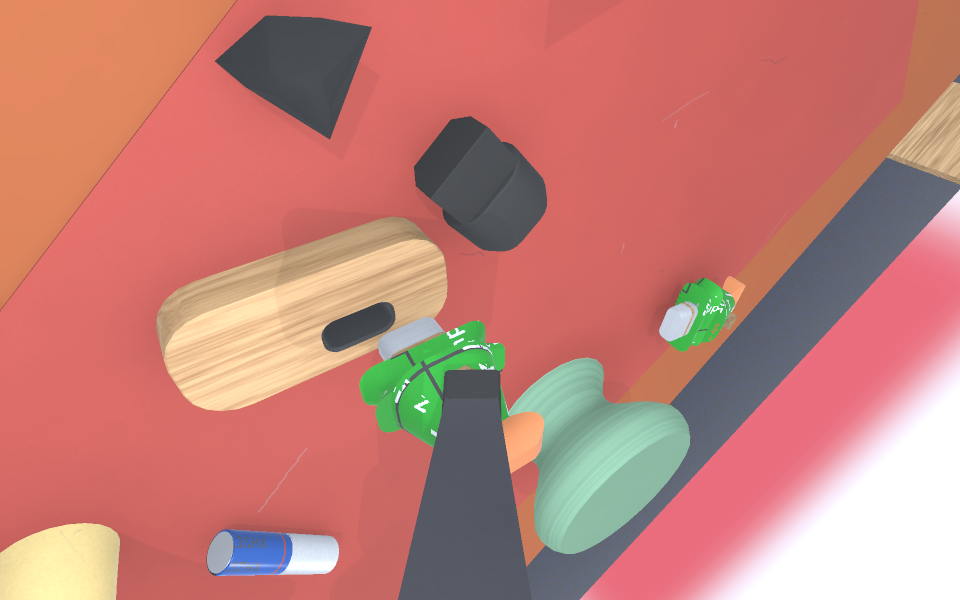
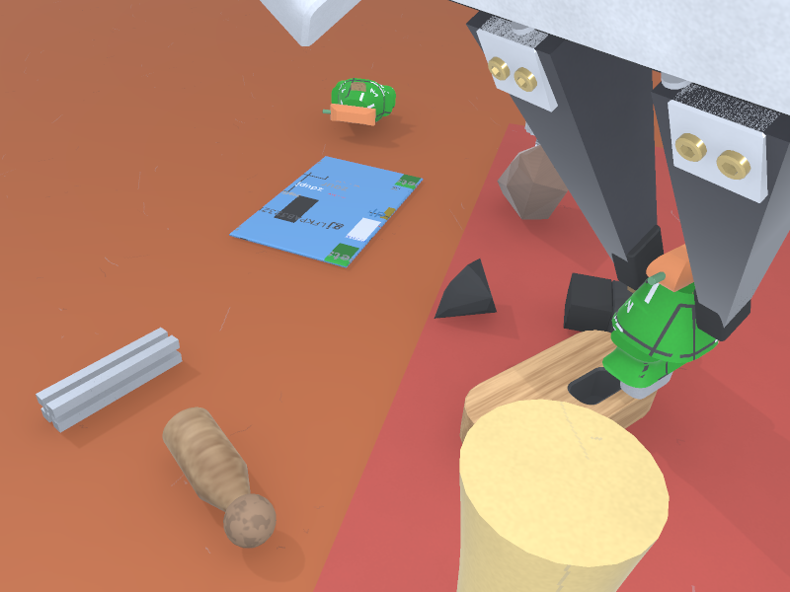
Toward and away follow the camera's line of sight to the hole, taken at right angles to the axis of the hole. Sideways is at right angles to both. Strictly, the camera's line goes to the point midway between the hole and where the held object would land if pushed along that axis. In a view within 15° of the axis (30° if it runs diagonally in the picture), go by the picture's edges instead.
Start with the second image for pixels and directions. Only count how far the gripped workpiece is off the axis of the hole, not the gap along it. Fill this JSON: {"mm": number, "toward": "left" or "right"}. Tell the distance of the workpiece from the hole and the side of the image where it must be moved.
{"mm": 14, "toward": "left"}

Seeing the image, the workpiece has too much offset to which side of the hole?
The right

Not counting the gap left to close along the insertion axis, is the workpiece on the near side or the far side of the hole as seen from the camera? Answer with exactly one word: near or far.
far

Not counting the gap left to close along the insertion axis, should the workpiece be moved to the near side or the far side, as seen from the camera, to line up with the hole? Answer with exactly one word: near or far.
near

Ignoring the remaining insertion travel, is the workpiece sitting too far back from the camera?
Yes.
